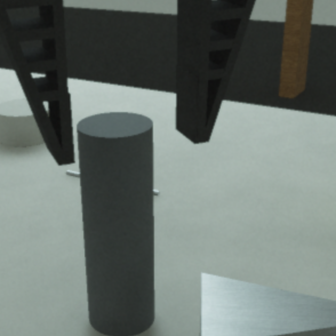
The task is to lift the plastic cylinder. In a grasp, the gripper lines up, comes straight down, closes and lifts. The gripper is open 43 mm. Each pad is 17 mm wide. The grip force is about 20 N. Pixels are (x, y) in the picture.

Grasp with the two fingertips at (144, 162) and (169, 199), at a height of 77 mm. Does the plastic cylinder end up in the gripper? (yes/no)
no
